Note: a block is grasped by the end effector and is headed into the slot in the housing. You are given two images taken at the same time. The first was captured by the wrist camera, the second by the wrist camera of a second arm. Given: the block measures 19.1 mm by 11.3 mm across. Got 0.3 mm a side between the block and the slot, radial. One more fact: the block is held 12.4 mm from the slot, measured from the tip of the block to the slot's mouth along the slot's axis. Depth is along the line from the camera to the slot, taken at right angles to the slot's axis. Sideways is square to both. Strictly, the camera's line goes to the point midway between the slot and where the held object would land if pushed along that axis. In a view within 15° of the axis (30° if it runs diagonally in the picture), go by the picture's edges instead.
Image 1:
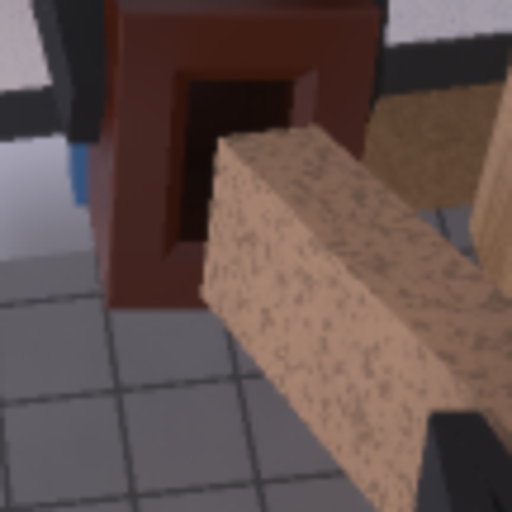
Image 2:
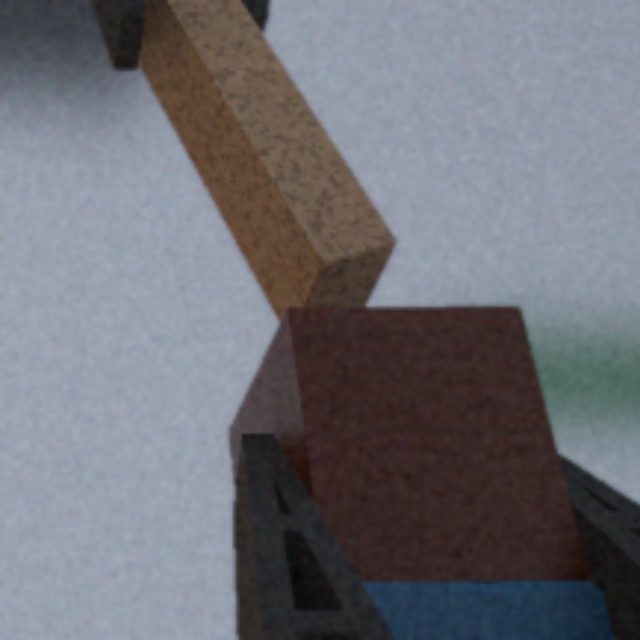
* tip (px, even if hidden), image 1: (256, 210)
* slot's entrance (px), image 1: (237, 169)
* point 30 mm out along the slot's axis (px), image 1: (283, 279)
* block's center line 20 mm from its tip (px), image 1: (344, 302)
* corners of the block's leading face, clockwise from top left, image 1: (220, 139), (311, 128), (290, 277), (204, 290)
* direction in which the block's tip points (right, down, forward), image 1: [-0.29, -0.53, 0.80]
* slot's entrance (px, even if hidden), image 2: (356, 373)
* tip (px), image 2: (342, 296)
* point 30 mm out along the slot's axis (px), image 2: (326, 196)
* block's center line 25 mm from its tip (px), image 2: (269, 173)
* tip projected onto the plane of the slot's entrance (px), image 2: (355, 373)
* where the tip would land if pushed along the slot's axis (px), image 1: (239, 169)
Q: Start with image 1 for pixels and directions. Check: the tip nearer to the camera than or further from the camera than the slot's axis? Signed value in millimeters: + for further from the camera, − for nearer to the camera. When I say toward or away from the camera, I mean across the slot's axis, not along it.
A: 0.1
